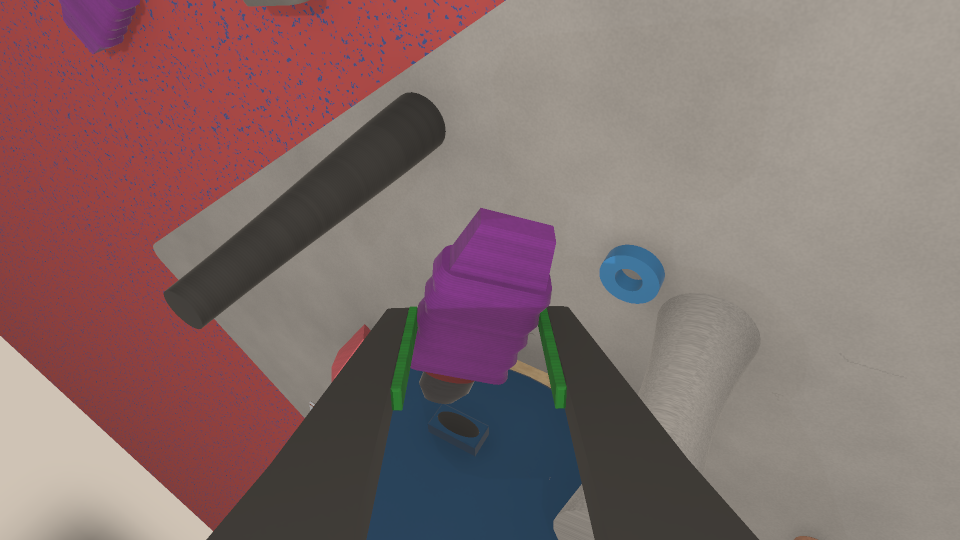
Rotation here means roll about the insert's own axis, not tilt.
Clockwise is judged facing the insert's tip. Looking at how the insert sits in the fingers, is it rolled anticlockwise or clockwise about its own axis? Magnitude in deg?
0°
